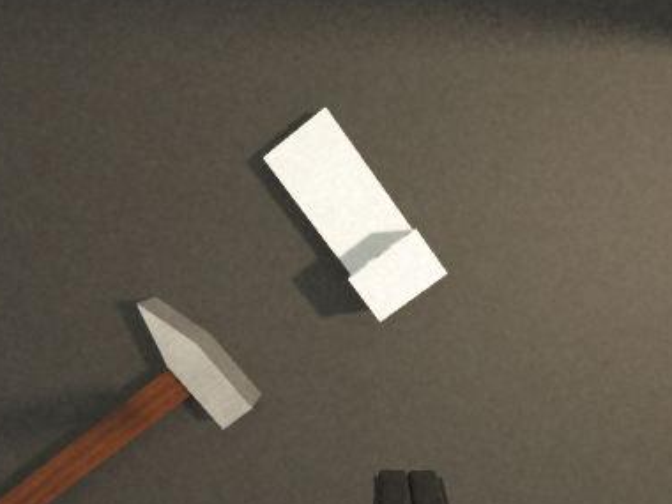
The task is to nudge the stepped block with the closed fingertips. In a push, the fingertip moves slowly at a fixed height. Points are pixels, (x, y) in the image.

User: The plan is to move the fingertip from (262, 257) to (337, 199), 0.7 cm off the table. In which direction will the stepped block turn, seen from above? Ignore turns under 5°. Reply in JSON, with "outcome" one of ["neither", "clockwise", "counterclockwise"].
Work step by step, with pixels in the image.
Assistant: In the image, it goes mostly right.
The center of mass is at (367, 233).
The push's line passes above the center of mass.
Pushing right, above the center of mass, turns it clockwise.
Answer: {"outcome": "clockwise"}
